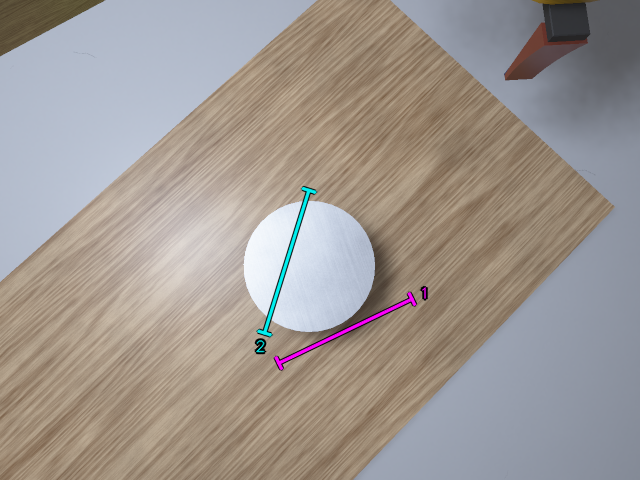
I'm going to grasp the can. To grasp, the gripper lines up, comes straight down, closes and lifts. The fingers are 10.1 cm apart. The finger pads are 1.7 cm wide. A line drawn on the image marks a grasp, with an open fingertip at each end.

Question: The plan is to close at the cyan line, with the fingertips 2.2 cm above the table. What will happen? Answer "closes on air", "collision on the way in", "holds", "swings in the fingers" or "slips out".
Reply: holds

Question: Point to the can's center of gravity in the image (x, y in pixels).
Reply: (310, 267)
